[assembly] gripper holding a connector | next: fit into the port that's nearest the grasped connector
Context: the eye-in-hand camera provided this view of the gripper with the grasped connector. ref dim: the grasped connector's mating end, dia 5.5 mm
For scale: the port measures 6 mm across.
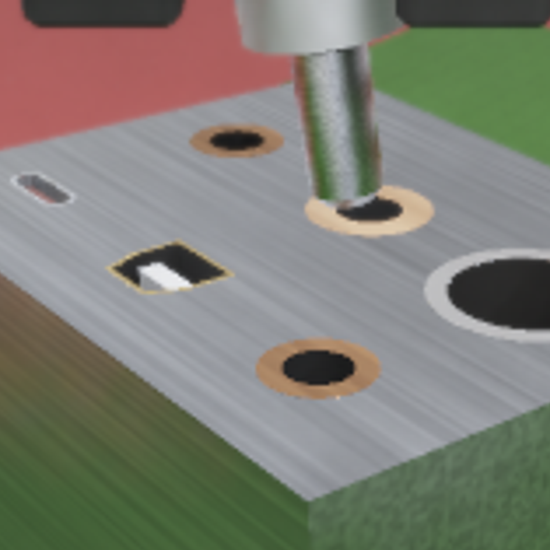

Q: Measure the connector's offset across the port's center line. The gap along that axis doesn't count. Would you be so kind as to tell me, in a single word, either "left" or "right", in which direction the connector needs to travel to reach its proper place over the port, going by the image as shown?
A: left
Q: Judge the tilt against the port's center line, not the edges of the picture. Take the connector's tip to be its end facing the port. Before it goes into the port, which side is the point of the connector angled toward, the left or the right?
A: It's angled toward the right.
